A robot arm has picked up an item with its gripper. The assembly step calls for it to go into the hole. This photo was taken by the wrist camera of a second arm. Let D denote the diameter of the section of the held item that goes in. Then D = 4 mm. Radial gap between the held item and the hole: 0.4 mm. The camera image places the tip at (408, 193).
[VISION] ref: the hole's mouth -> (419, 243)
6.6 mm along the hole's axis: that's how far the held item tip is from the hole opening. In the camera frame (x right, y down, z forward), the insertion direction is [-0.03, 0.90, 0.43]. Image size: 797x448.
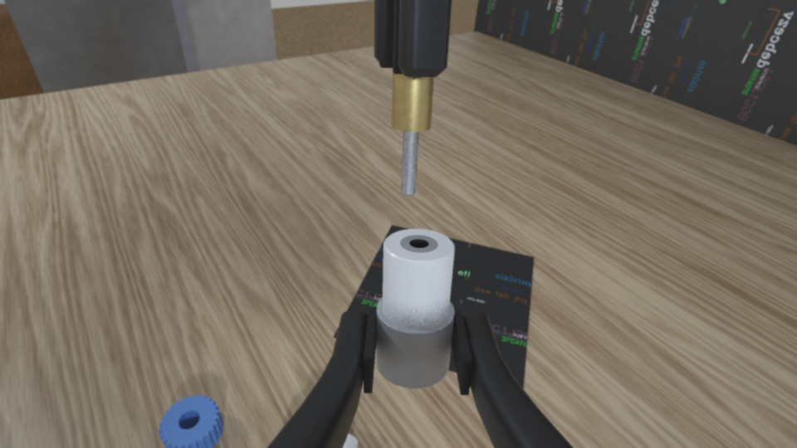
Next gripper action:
Shift the item 3.4 mm to the right and 15.6 mm toward the viewer. Then guide it straight in.
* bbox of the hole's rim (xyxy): [409, 239, 428, 248]
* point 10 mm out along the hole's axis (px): (421, 205)
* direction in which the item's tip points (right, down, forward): [-0.03, 0.90, 0.43]
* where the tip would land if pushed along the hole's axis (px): (407, 216)
